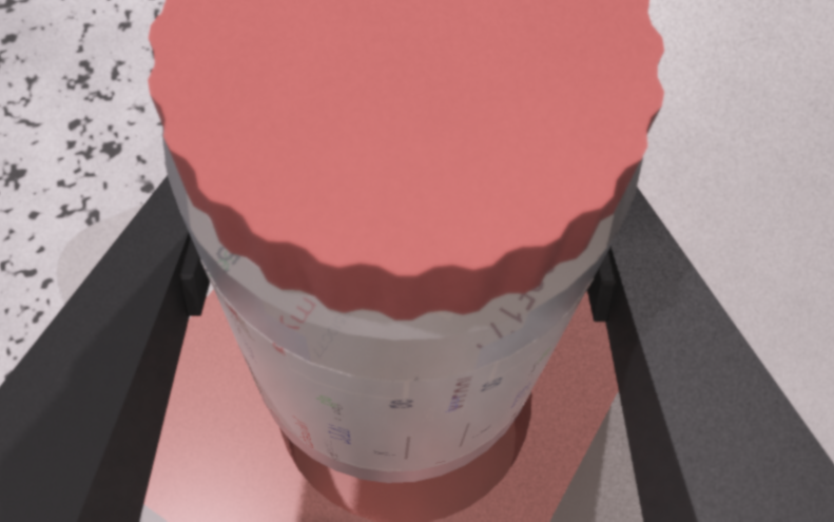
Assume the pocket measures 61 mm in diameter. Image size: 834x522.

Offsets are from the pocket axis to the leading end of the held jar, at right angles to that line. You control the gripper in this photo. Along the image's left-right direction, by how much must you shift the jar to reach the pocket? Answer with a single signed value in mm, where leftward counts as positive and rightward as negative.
-1.9 mm
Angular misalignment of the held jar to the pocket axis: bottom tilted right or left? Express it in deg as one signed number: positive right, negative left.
-1.4
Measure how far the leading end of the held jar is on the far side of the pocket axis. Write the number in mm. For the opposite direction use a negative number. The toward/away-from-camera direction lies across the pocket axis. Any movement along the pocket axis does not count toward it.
0.1
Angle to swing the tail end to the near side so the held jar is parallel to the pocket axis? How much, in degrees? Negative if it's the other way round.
-0.9
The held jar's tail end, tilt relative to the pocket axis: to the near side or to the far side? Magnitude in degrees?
Near side, 0.9 deg
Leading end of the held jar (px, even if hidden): x=394, y=339
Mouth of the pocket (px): x=404, y=390
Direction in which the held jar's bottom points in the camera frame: [-0.03, 0.46, 0.89]
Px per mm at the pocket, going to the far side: 4.1
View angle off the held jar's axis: 19.1 deg
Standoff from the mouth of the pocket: 35.1 mm
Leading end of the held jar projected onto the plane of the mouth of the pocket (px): x=396, y=389
